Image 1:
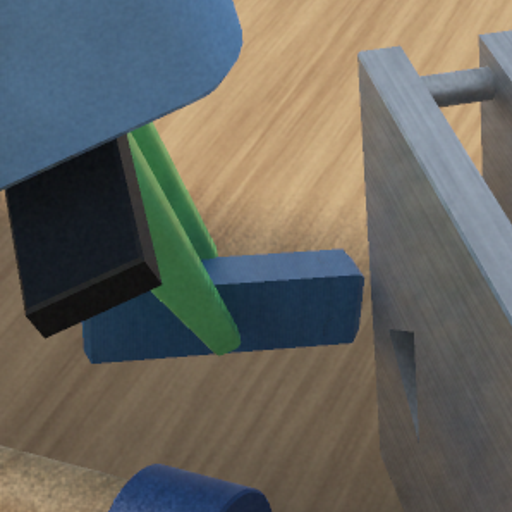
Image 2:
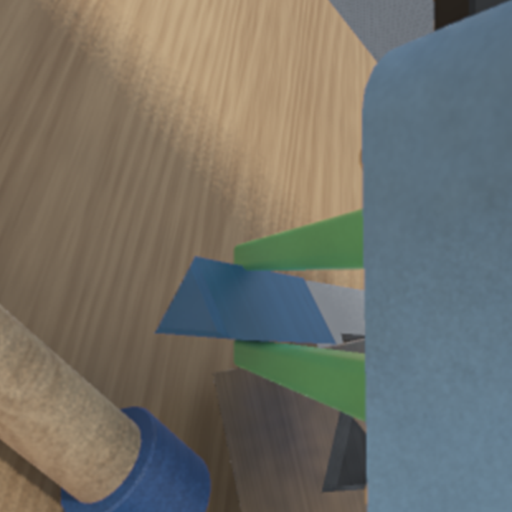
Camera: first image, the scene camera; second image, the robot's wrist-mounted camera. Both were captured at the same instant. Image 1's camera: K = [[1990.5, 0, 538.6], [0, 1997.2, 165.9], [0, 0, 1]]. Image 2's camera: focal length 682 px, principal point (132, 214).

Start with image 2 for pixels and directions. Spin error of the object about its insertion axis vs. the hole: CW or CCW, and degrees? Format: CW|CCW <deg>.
CW 16
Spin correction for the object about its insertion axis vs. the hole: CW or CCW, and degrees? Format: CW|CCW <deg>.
CCW 16
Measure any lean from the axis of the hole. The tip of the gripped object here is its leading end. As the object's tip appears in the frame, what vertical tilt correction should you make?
Tip tilted up
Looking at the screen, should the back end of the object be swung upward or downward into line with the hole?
downward
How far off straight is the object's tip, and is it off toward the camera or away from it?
5°, away from the camera
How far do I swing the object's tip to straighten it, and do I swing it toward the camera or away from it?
5°, toward the camera
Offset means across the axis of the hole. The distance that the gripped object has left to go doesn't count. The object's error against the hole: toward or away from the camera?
Away
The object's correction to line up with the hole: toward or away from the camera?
Toward
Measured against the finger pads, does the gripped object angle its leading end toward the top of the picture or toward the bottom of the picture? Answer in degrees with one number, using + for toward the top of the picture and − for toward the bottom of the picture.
-4
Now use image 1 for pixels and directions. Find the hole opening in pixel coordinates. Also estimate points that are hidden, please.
(406, 368)
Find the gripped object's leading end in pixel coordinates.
(358, 288)
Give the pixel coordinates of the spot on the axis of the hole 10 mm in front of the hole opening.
(340, 380)
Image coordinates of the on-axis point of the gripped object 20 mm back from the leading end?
(232, 297)
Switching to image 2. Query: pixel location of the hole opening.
(356, 460)
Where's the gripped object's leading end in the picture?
(304, 320)
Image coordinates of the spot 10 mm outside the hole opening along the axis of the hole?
(332, 469)
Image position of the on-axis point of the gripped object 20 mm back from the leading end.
(258, 315)
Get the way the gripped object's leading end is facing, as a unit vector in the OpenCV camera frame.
[0.64, 0.16, 0.75]
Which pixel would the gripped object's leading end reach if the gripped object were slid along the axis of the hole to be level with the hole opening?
(306, 320)
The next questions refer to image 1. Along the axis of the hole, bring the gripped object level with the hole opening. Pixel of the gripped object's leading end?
(362, 287)
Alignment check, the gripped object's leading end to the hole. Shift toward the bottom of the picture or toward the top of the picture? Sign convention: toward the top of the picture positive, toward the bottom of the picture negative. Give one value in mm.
-13.3
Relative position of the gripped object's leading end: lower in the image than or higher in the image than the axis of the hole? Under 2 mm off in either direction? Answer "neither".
Higher
